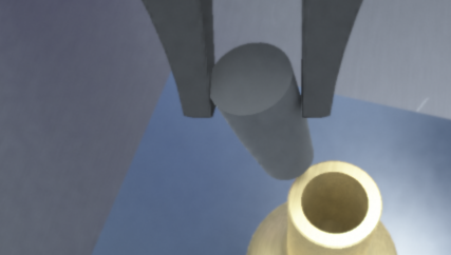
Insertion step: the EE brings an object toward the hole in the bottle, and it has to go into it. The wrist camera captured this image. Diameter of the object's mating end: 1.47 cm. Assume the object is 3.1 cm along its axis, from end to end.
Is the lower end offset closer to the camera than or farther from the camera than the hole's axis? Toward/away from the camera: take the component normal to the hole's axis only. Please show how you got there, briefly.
Lower end at x=287, y=155, hole at x=335, y=202
Gap along the axis ≈ 3.2 mm
Pushed straight in, it lands at x=287, y=162
Its miss has a component of 35.6 px farther from the camera
Scale that way ≈ 3.99 px/mm
Offset = 35.6 / 3.99 = 8.9 mm
Final answer: Farther
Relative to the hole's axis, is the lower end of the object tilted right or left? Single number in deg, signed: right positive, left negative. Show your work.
Lower end at x=287, y=155
30 mm back along its center line: x=250, y=80
If it were straight, that would be at x=287, y=77
The difference has a component of 36.2 px left
At about 5.59 px/mm, that's 36.2 / 5.59 = 6.5 mm
Its back end leans asin(6.5 / 30) = 13° that way, so its lower end points right
Final answer: +13
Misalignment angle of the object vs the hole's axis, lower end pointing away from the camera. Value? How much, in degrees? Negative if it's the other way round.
+1
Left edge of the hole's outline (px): x=301, y=199
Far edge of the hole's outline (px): x=337, y=171
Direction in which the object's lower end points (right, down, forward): [0.22, 0.44, 0.87]
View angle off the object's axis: 30 degrees
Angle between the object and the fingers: 37 degrees
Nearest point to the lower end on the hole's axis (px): x=336, y=196
